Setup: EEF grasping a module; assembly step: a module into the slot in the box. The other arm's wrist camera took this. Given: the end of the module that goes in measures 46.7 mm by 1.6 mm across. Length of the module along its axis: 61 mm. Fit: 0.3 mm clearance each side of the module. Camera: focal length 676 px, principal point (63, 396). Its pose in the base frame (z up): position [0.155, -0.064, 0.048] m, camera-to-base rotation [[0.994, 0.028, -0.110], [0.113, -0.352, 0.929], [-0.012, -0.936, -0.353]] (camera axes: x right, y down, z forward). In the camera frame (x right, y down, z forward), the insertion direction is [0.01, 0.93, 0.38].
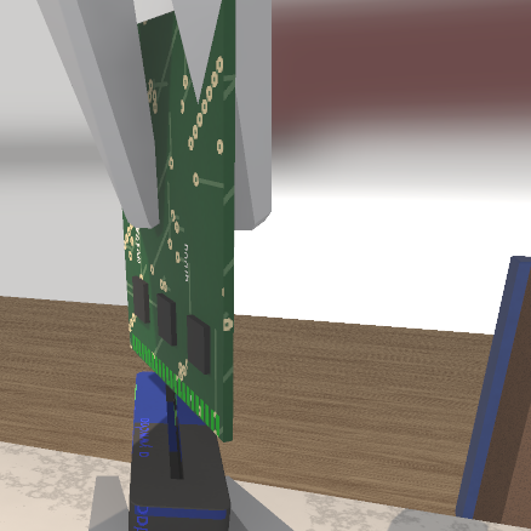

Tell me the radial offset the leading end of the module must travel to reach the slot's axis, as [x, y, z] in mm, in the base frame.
[0.5, 3.4, 0.1]
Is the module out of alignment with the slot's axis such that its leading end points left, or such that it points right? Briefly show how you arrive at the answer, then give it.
Leading end at (173, 387)
50 mm back along its center line: (163, 95)
If it were straight, that would be at (187, 93)
The difference has a component of 24.0 px left
At about 6.43 px/mm, that's 24.0 / 6.43 = 3.7 mm
Its rear end leans asin(3.7 / 50) = 4° that way, so its leading end points right
So: Right
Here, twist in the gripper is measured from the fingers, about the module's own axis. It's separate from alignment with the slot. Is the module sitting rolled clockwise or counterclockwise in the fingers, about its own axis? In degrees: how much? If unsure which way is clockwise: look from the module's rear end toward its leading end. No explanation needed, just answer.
Clockwise, 30°
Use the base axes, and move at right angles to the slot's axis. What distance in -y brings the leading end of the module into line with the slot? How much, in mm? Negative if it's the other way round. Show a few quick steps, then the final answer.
Move right ≈ 0.3 mm, along [1.00, -0.06, 0.00]
Move away from the camera ≈ 3.4 mm, along [0.06, 1.00, 0.03]
y: 0.3 × -0.06 + 3.4 × 1.0 = 3.4 mm
So: -3.4
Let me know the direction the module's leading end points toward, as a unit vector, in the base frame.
[0.08, 0.07, -0.99]
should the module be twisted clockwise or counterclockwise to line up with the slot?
clockwise
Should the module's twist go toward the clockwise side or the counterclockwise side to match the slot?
clockwise
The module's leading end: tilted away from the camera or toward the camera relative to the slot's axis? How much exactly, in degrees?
Away, 3°
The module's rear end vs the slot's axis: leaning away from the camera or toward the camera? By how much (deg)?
Toward, 3°
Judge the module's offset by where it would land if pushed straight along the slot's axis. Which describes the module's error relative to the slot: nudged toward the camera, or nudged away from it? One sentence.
It's nudged toward the camera.
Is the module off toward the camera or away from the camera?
toward the camera
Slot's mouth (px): (173, 420)
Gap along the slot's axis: 8.3 mm
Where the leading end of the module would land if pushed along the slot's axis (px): (171, 427)
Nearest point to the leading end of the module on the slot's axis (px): (175, 380)
